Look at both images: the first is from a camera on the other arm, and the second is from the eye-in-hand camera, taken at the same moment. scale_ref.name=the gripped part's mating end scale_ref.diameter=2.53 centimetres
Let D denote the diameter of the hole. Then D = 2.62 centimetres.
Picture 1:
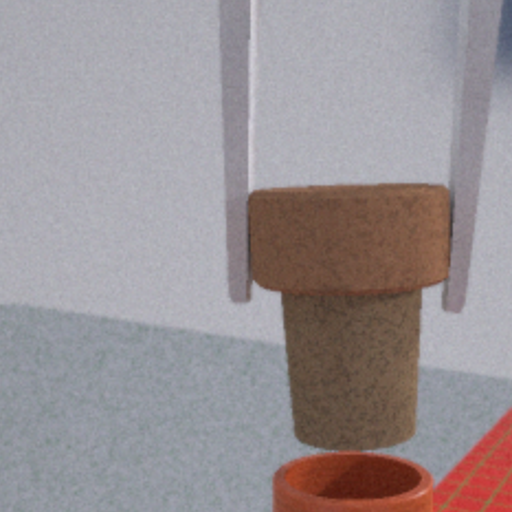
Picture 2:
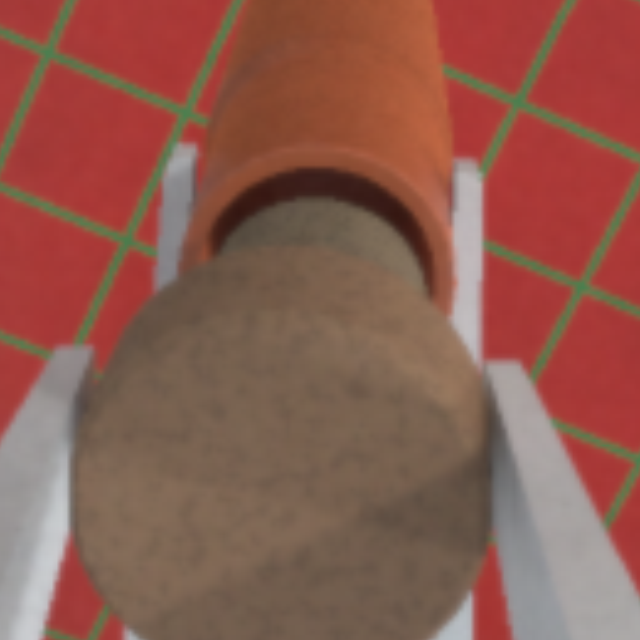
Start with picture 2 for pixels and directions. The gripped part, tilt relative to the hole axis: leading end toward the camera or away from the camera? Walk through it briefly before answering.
If it were straight, the gripped part would be seen about 21° from end-on
It's seen about 23° from end-on
Its back end leans 23 - 21 = 2° away from the camera, so its leading end points toward the camera
Final answer: toward
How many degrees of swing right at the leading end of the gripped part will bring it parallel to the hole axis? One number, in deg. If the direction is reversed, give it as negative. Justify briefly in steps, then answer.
Leading end at (316, 302)
30 mm back along its center line: (292, 431)
If it were straight, that would be at (306, 420)
The difference has a component of 13.0 px left
At about 11.17 px/mm, that's 13.0 / 11.17 = 1.2 mm
Its back end leans asin(1.2 / 30) = 2° that way, so its leading end points right
Final answer: -2
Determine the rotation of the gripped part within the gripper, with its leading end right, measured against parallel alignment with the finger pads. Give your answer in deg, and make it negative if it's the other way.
4
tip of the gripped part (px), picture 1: (354, 430)
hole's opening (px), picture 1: (353, 475)
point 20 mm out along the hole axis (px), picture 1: (354, 372)
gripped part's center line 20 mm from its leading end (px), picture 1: (352, 326)
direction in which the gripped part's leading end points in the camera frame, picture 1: [0.03, 0.96, 0.26]
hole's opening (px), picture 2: (316, 281)
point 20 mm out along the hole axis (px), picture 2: (310, 349)
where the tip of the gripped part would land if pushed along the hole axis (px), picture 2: (319, 274)
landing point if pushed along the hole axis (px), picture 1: (354, 474)
